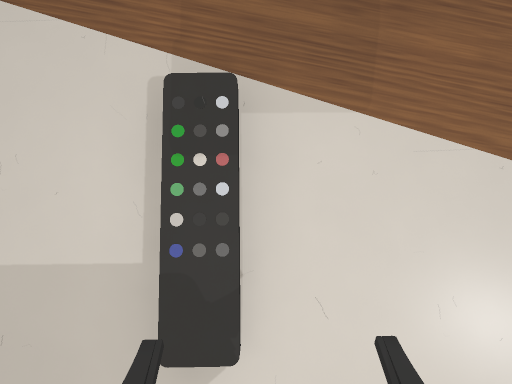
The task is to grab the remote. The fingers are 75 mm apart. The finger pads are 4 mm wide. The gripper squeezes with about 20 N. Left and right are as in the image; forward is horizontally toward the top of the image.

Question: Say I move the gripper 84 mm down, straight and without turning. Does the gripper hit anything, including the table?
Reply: Yes
